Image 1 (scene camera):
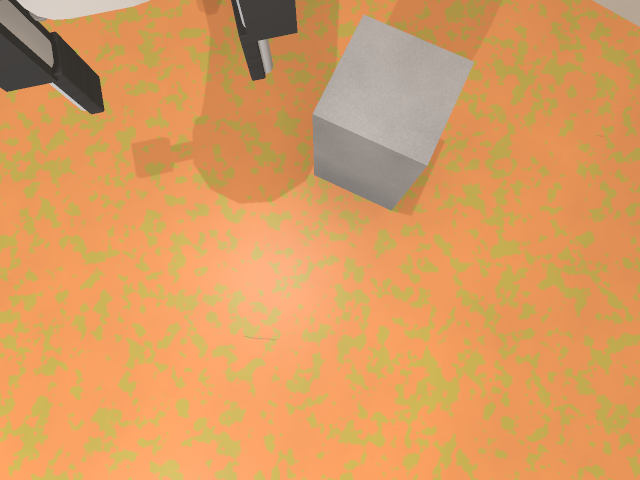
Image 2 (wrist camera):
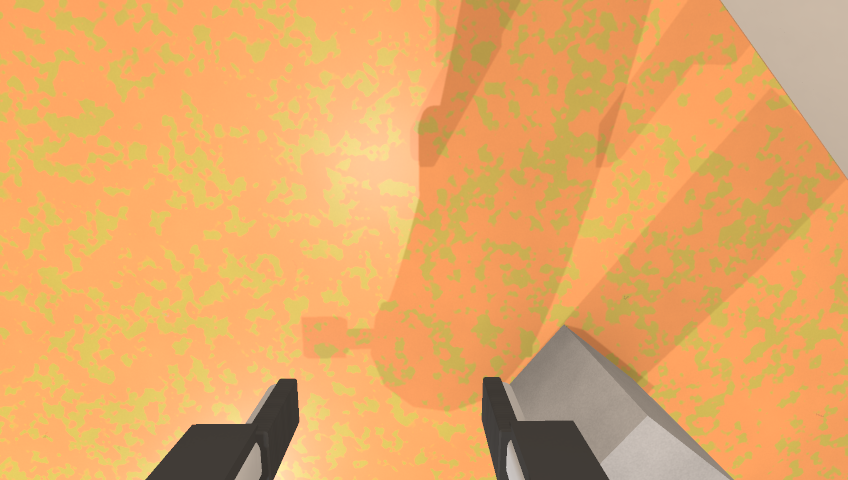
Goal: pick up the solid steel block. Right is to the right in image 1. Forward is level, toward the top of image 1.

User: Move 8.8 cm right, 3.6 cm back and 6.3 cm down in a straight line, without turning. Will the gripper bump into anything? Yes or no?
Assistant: Yes
